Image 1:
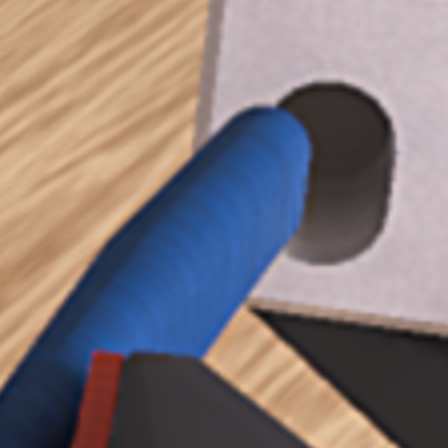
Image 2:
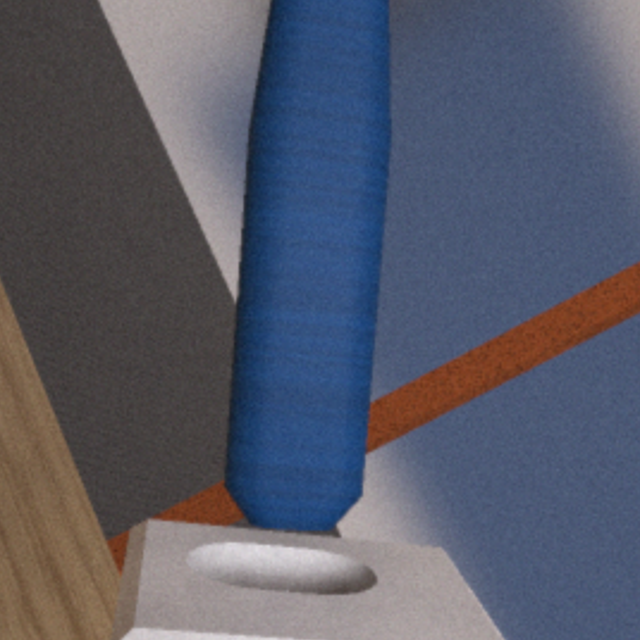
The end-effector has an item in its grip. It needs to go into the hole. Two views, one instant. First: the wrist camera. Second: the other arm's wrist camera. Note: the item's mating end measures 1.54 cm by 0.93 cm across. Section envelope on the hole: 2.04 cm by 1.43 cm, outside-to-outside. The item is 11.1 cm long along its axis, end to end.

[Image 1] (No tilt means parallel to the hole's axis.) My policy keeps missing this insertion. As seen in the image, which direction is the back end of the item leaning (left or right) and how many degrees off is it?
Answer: Left, 9.2 degrees
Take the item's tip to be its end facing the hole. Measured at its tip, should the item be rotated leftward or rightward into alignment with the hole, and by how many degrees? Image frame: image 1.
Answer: Leftward, 9.2°
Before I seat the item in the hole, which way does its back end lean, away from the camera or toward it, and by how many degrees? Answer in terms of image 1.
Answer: Away from the camera, by 3.3 degrees.
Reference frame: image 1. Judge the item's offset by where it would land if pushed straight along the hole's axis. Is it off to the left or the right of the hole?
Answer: left
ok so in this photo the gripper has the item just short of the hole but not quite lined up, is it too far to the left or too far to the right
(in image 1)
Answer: too far to the left
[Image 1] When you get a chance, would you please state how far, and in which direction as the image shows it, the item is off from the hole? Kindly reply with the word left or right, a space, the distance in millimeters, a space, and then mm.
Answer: left 5.7 mm
